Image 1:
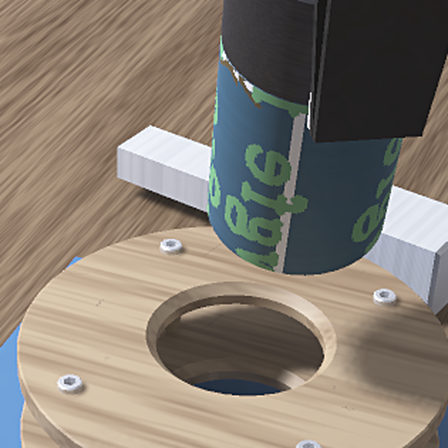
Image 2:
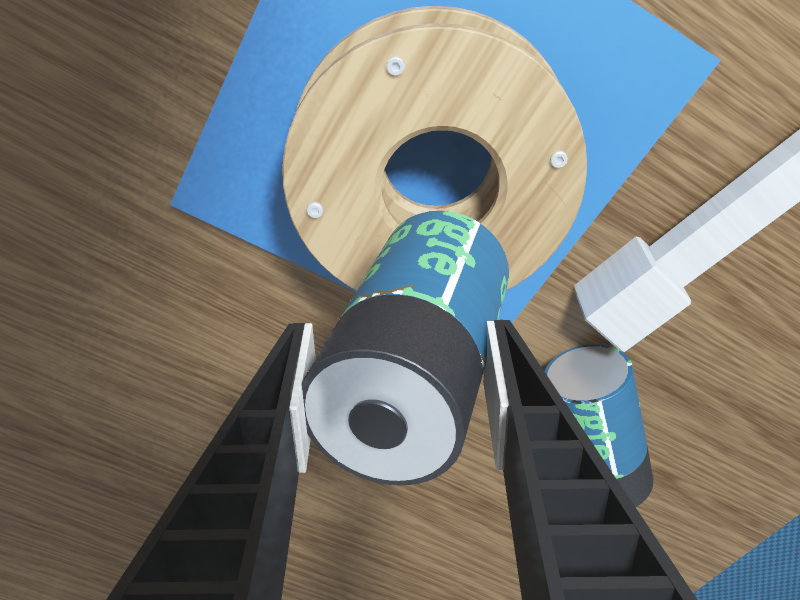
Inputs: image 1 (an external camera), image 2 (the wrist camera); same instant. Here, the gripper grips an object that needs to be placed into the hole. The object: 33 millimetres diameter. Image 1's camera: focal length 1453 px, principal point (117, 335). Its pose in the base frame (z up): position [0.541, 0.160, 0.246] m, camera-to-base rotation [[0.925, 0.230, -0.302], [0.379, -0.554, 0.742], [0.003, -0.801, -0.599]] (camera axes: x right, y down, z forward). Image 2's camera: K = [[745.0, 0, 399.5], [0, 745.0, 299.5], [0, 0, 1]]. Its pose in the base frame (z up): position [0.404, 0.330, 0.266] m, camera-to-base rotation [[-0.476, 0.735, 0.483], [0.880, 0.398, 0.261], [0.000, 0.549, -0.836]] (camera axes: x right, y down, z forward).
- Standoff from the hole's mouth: 28.6 mm
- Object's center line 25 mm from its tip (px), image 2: (422, 320)
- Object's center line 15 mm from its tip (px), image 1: (304, 152)
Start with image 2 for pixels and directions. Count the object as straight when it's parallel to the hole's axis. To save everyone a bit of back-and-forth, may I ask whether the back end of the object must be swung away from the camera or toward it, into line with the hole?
Away
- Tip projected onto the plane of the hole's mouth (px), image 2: (440, 217)
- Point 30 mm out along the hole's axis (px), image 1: (249, 206)
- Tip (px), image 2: (445, 268)
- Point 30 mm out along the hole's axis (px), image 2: (446, 241)
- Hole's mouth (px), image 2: (440, 190)
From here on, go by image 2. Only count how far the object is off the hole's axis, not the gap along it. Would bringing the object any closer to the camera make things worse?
No
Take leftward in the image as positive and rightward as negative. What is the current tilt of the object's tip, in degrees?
-15°
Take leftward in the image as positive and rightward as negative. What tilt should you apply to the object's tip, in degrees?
15°
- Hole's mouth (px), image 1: (240, 335)
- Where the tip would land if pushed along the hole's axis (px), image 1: (284, 332)
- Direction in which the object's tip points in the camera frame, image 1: [-0.01, 0.62, 0.78]
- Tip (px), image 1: (295, 209)
